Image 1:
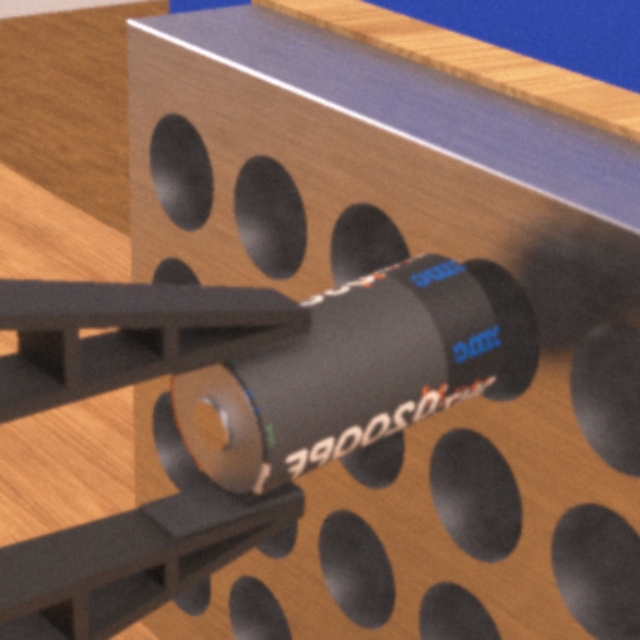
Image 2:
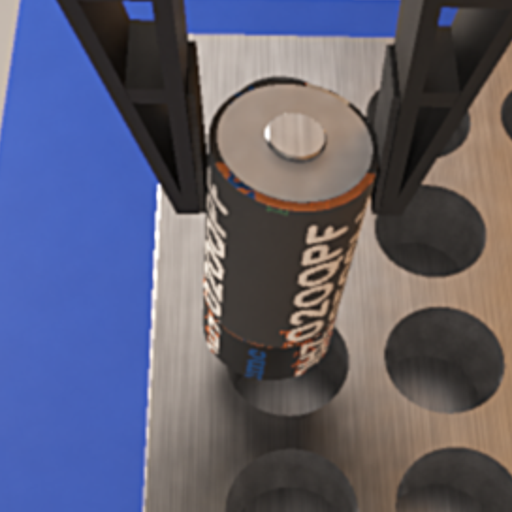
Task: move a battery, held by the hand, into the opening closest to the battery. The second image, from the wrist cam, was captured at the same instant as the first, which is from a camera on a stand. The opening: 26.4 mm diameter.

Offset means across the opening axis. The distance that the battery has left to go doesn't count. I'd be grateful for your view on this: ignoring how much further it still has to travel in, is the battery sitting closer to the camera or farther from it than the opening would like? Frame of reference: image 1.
closer
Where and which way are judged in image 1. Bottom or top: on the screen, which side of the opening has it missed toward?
top
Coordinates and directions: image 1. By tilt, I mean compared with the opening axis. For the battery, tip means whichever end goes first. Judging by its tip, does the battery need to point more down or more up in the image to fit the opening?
down
